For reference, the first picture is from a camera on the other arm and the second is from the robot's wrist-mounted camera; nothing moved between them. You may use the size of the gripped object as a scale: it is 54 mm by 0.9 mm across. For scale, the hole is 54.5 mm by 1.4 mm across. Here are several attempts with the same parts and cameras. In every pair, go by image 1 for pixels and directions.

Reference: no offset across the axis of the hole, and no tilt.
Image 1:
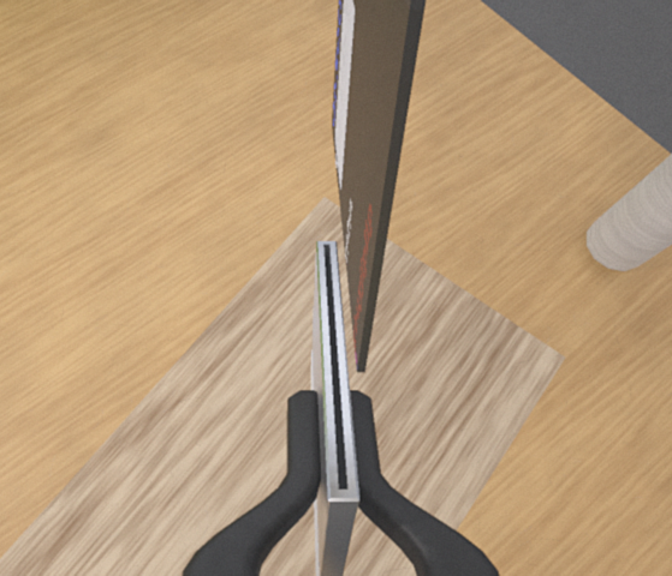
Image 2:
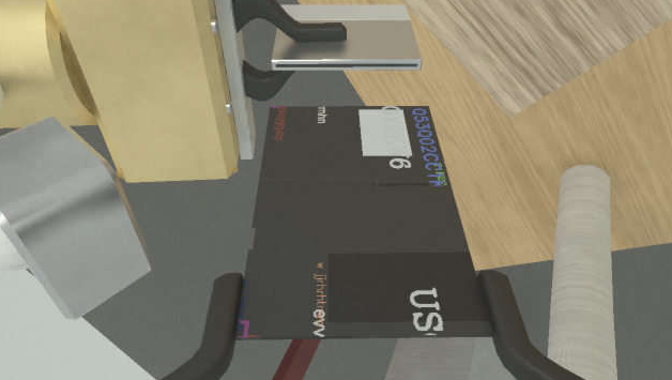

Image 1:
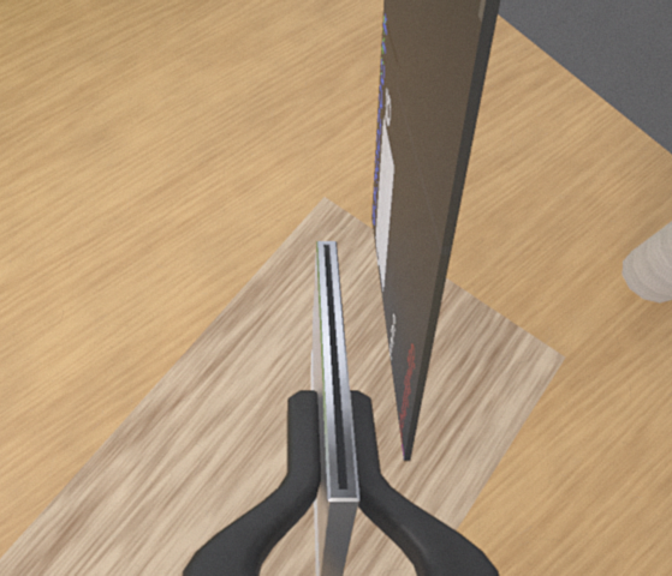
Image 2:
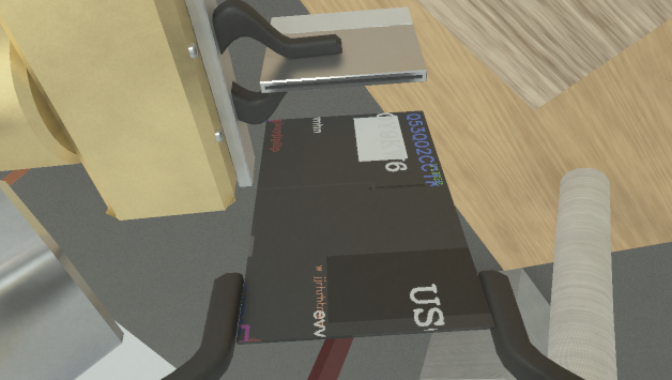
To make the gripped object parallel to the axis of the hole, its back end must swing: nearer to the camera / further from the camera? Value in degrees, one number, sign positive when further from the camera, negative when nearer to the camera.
-1
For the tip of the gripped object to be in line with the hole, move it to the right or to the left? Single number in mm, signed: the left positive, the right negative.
9
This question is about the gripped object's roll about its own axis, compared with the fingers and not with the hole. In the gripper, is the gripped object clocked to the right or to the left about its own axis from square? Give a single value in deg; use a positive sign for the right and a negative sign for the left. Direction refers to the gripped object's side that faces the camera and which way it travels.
3
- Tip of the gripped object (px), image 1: (386, 314)
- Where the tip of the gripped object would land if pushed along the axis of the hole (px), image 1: (381, 344)
